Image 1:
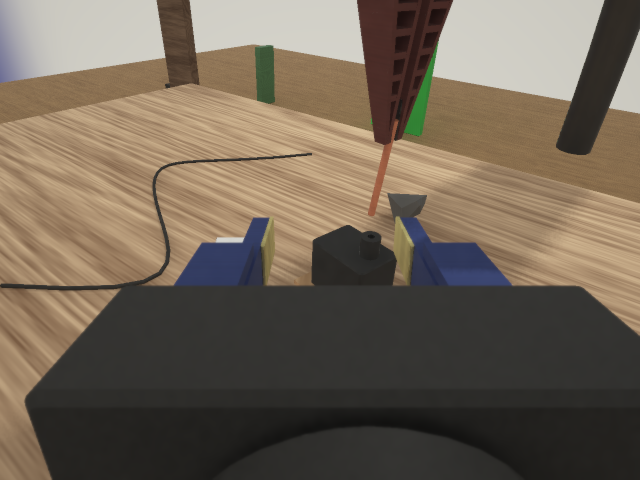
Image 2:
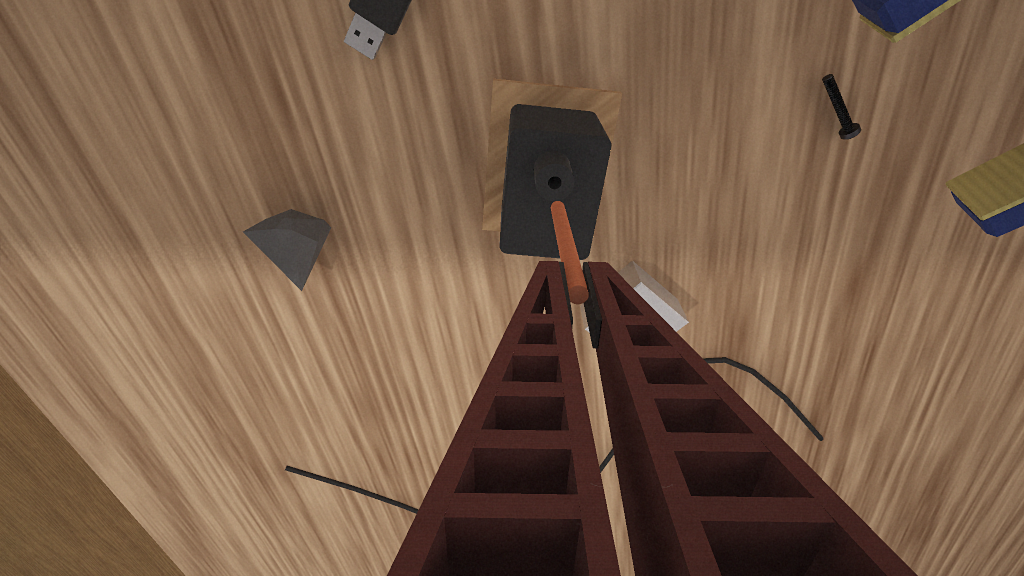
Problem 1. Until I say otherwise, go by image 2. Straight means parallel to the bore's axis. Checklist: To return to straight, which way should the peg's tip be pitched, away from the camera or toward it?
The tip should be pitched 7° toward the camera.
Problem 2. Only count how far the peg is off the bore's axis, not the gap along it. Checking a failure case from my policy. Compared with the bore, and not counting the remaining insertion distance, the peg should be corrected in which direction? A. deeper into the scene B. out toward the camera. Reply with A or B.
B
